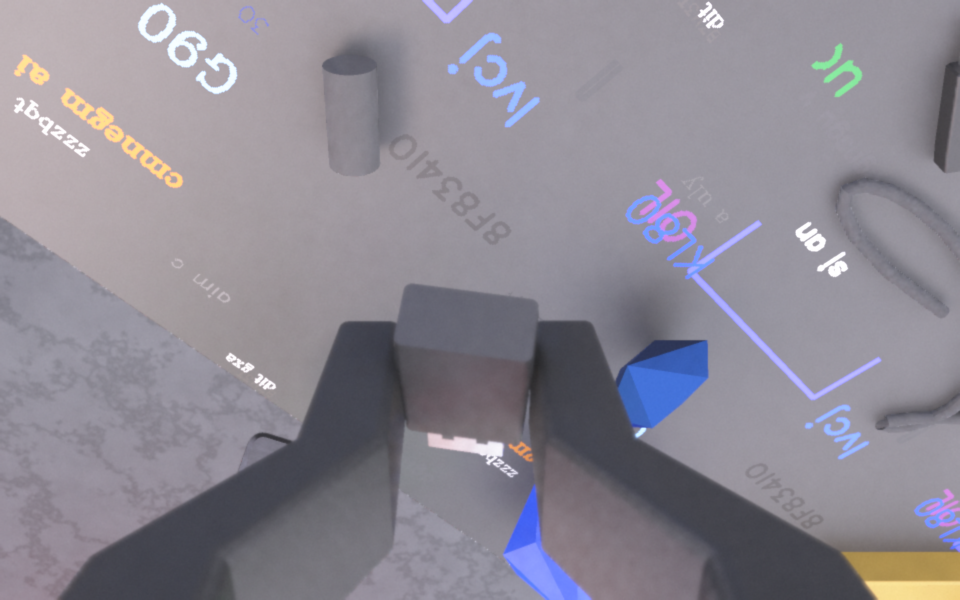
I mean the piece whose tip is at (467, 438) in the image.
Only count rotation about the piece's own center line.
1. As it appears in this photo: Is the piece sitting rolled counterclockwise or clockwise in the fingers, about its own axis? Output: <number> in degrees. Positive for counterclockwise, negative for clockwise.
-9
